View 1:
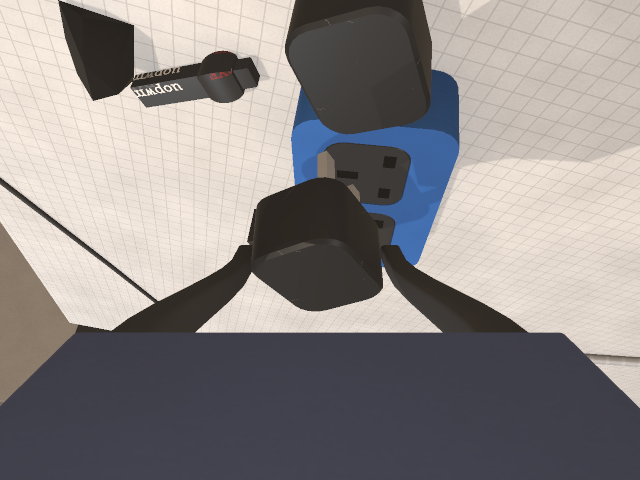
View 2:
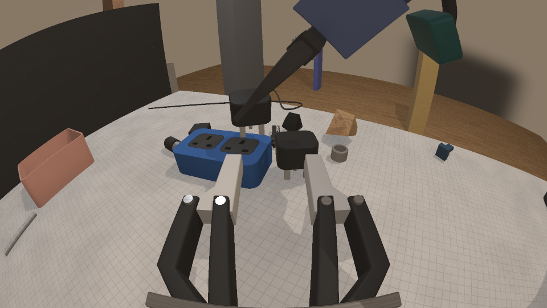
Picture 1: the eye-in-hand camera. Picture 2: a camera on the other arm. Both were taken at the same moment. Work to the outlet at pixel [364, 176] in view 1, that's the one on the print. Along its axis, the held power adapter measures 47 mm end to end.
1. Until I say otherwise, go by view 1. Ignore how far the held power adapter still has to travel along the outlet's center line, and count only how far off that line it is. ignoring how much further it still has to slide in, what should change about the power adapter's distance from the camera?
make it farther
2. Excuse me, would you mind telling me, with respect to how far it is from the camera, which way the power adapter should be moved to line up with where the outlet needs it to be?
Farther from the camera
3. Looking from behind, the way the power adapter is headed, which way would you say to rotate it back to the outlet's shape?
Clockwise.
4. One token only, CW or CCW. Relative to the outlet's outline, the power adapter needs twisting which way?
CW
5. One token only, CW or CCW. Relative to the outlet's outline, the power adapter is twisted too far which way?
CCW
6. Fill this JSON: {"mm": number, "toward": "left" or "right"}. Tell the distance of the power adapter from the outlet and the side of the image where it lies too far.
{"mm": 18.8, "toward": "left"}
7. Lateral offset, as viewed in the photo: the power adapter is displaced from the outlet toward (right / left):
Left
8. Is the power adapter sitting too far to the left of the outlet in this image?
Yes
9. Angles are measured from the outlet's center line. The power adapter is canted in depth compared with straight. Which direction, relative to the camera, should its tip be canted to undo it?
Toward the camera
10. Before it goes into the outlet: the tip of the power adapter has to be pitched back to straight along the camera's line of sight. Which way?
Toward the lens
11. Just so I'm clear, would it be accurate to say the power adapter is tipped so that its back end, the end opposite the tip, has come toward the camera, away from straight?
Yes
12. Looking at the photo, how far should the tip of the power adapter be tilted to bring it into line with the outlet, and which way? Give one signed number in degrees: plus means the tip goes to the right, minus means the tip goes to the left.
7°
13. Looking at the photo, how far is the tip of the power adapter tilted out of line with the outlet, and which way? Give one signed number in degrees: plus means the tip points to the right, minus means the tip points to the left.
-7°
